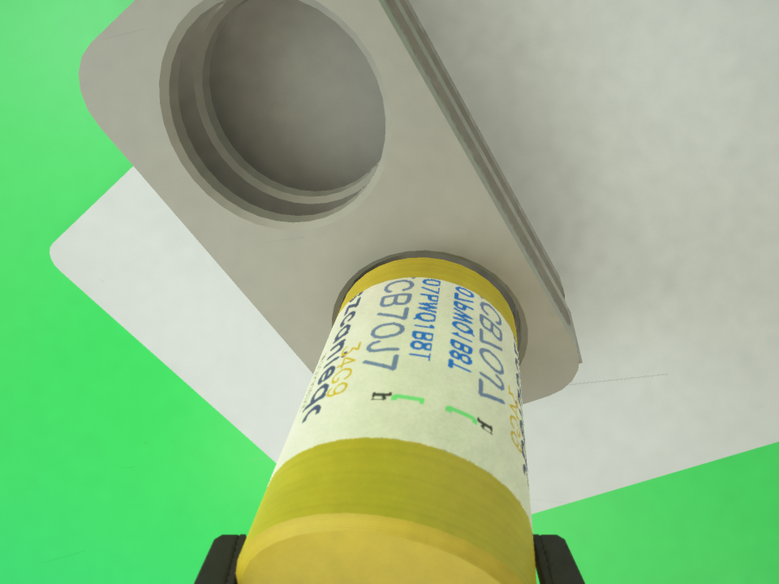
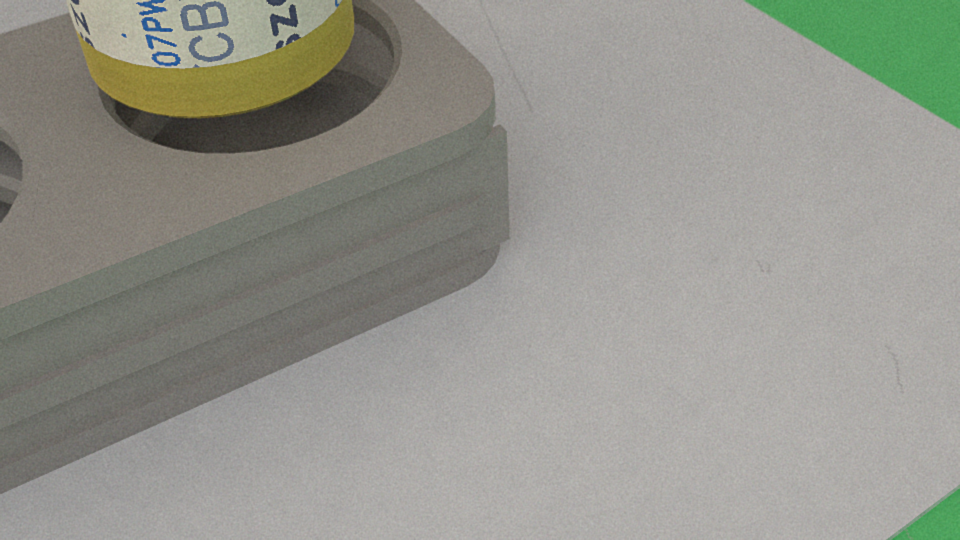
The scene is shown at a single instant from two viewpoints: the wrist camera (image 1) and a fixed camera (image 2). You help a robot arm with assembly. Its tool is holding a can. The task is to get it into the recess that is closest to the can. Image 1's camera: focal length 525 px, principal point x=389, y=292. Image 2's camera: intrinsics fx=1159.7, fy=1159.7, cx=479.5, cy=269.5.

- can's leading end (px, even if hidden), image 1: x=425, y=331
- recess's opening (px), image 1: x=427, y=337
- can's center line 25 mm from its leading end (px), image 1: x=418, y=380
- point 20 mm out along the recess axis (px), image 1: x=421, y=373
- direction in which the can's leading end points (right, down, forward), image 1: [0.15, -0.53, 0.83]
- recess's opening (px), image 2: x=251, y=58
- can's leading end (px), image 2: x=223, y=42
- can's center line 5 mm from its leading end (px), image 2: x=219, y=24
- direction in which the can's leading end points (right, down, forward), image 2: [0.04, 0.71, 0.70]
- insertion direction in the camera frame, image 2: [0.04, 0.71, 0.70]
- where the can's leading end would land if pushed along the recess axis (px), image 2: x=227, y=59
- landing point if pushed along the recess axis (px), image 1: x=427, y=324
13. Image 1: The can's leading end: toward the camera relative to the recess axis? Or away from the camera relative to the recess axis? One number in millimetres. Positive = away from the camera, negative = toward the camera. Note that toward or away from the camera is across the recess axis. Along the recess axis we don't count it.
-5.6
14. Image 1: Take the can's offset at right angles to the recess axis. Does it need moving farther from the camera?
Yes.
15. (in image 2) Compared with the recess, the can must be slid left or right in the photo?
Right
